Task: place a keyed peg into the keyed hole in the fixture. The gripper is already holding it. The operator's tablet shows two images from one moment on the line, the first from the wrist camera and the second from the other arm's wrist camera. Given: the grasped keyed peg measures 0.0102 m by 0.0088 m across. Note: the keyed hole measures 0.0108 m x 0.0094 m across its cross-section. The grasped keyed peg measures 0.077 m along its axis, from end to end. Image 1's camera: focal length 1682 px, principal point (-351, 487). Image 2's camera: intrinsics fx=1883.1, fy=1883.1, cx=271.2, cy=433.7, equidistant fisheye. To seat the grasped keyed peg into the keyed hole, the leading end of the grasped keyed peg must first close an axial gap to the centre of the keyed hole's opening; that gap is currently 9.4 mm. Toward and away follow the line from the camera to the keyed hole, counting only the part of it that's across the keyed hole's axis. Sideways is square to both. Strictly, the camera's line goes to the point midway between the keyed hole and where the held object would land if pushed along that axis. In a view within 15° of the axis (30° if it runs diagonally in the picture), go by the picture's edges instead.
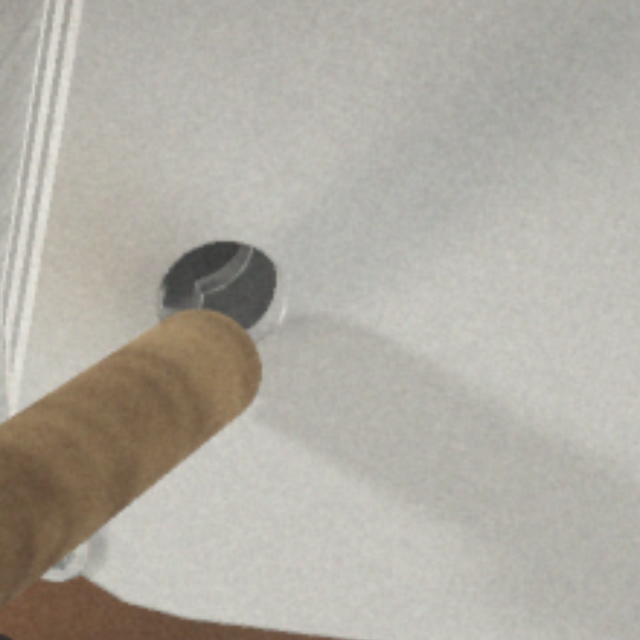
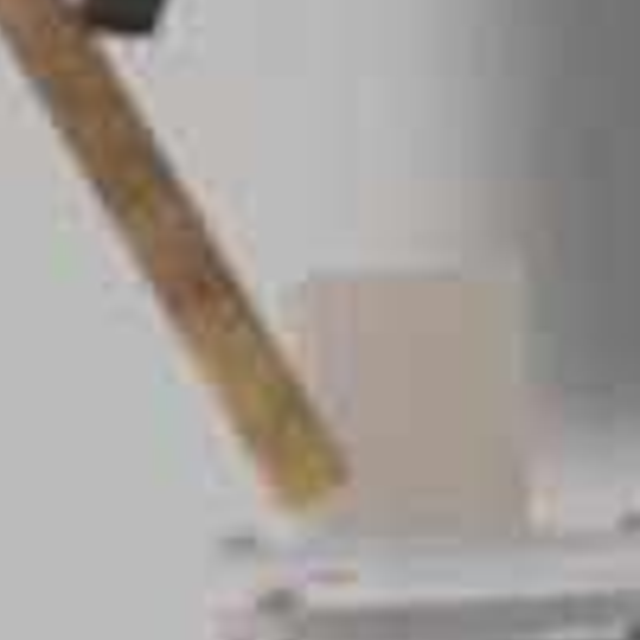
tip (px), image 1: (201, 367)
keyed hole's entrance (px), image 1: (221, 300)
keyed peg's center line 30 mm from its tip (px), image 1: (16, 500)
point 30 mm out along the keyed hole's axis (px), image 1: (289, 454)
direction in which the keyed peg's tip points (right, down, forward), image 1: [0.61, -0.32, 0.73]
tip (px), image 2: (318, 494)
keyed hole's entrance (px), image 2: (341, 577)
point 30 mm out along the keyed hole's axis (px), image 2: (328, 305)
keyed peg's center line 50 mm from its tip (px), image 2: (85, 99)
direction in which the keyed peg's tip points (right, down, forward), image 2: [0.51, 0.86, 0.05]
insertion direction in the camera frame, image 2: [0.05, 1.00, 0.01]
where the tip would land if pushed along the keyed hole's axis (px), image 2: (322, 580)
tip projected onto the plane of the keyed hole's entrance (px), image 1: (185, 325)
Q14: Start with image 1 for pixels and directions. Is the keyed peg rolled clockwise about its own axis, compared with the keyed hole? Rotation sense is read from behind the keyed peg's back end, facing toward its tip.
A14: yes
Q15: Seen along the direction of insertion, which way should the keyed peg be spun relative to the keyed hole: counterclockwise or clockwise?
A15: It should be spun counterclockwise.
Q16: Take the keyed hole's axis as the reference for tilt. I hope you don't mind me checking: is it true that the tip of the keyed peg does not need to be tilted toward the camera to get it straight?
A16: No
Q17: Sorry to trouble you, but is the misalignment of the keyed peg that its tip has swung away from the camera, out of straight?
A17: Yes
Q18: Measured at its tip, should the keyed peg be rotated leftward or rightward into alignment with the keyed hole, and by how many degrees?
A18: Leftward, 24°
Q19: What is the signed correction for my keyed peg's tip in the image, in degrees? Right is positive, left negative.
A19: -24°
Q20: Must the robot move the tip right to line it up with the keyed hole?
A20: yes
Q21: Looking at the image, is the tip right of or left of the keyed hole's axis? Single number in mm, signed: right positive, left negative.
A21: -3.1
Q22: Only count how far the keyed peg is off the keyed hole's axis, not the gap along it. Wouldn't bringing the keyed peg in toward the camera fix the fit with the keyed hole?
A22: Yes
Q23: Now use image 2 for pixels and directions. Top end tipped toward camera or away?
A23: toward
